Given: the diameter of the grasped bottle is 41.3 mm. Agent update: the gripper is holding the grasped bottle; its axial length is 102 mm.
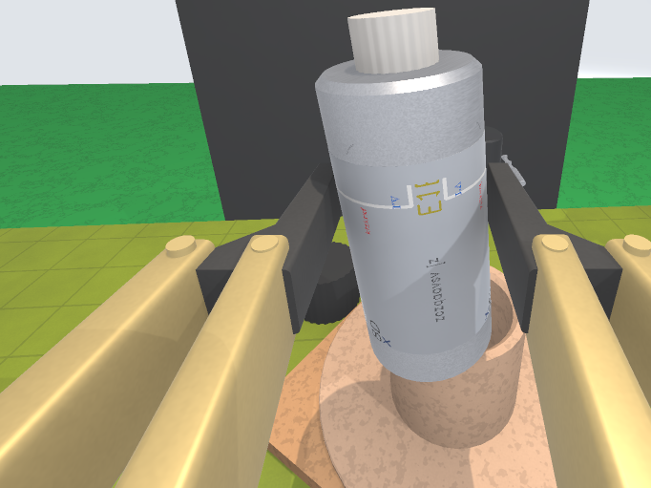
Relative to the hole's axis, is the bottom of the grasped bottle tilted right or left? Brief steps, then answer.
Bottom at (430, 327)
50 mm back along its center line: (415, 202)
If it were straight, that would be at (432, 200)
The difference has a component of 17.3 px left
At about 3.43 px/mm, that's 17.3 / 3.43 = 5.0 mm
Its tail end leans asin(5.0 / 50) = 6° that way, so its bottom points right
=> Right
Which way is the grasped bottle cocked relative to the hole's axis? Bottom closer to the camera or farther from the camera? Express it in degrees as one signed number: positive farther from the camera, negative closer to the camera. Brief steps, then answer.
Bottom at (430, 327)
50 mm back along its center line: (415, 202)
If it were straight, that would be at (432, 200)
The difference has a component of 2.6 px closer to the camera
At about 1.76 px/mm, that's 2.6 / 1.76 = 1.5 mm
Its tail end leans asin(1.5 / 50) = 2° that way, so its bottom points farther from the camera
=> 2
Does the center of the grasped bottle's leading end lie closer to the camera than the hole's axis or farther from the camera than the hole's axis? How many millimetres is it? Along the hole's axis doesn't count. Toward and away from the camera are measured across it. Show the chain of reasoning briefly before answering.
Bottom at (430, 327), hole at (456, 301)
Gap along the axis ≈ 9.8 mm
Pushed straight in, it lands at (430, 348)
Its miss has a component of 48.4 px closer to the camera
Scale that way ≈ 2.12 px/mm
Offset = 48.4 / 2.12 = 22.8 mm
=> 22.8 mm closer
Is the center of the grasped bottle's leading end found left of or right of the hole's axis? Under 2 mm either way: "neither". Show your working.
Bottom at (430, 327), hole at (456, 301)
Gap along the axis ≈ 9.8 mm
Pushed straight in, it lands at (430, 348)
Its miss has a component of 24.5 px left
Scale that way ≈ 2.65 px/mm
Offset = 24.5 / 2.65 = 9.2 mm
=> Left
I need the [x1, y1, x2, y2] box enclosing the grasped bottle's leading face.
[376, 287, 485, 379]
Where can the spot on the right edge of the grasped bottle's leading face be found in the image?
(485, 327)
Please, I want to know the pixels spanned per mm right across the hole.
2.5
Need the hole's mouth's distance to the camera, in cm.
16.6 cm
